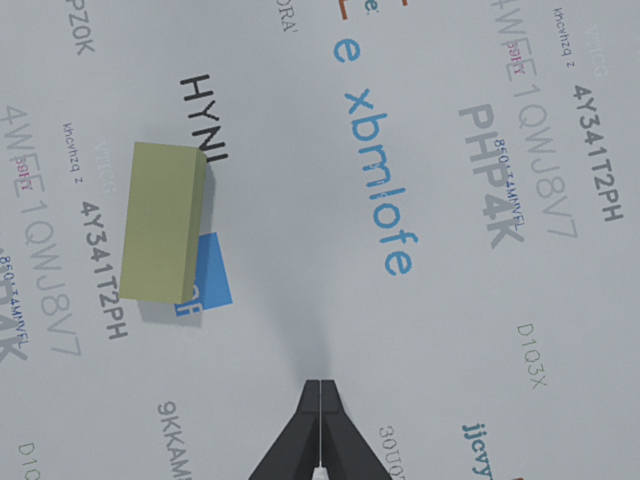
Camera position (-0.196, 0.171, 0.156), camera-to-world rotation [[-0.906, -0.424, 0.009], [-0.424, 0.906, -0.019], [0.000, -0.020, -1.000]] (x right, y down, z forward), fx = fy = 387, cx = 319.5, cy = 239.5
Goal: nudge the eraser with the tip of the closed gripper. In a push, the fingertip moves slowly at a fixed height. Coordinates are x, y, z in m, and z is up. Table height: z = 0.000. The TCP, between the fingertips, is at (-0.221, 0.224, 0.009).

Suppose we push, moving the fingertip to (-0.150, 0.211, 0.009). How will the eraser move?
It slides, and turns clockwise by about 20° (seen from above).

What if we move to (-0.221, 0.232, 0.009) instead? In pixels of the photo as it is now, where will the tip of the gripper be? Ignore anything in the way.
(311, 421)
